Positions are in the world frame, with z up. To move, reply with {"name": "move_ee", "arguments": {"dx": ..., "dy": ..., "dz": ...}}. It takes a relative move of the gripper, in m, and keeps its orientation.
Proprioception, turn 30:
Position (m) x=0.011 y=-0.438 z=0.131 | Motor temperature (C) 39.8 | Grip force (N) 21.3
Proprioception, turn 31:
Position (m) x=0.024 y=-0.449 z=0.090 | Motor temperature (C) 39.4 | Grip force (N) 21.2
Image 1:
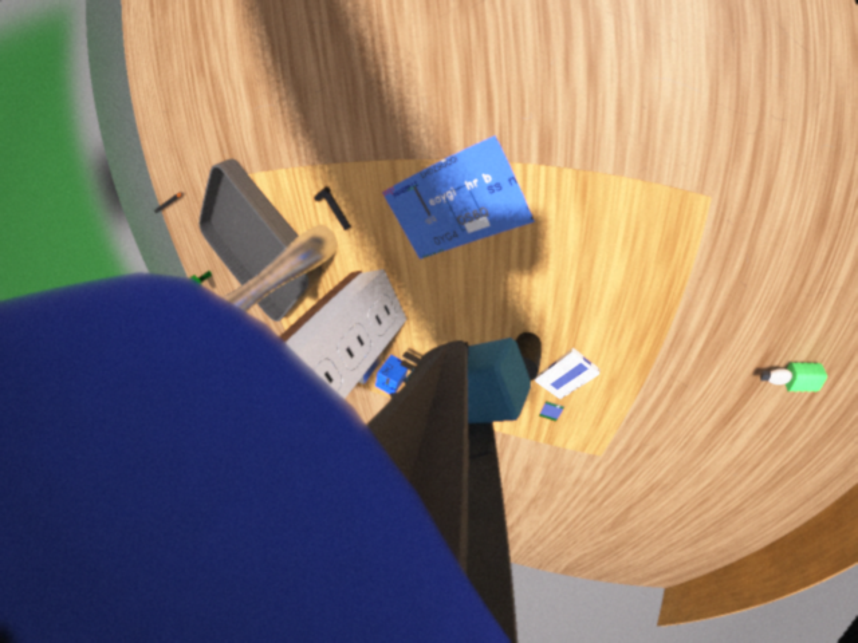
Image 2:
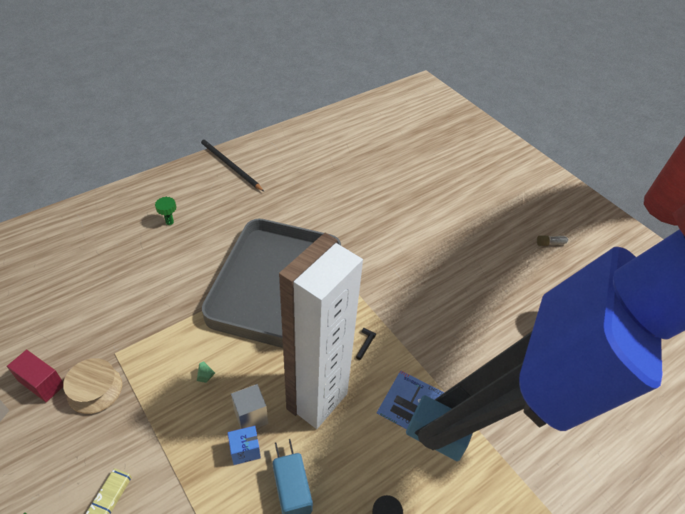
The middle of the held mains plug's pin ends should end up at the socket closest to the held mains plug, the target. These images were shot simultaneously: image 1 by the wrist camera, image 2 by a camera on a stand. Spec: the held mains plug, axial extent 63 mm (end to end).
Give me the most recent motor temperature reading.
39.4 C
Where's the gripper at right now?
x=0.024 y=-0.449 z=0.090
